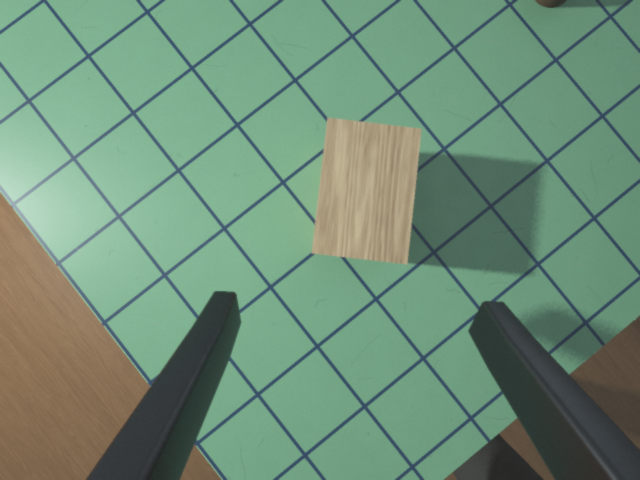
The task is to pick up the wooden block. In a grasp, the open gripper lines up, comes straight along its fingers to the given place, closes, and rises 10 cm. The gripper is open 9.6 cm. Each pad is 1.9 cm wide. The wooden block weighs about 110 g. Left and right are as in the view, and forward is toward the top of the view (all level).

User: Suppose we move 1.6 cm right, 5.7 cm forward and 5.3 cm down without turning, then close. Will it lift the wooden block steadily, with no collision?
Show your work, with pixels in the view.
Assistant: Open fingertips: [290, 194] and [449, 200]
Their height above the table: 3.1 cm
Way in: clear.
The fingers overlap it by 2.6 cm from their tips.
Width at the pads: 5.2 cm
Once gripped, the pads press on it head-on.
Weight: about 110 g
Center of mass: [360, 198]
The pads can hold that.
Answer: Yes

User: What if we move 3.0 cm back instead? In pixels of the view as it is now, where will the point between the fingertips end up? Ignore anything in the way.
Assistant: [357, 388]

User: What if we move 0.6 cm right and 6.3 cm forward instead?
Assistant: [369, 159]

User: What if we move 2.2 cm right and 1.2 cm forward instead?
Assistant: [410, 283]
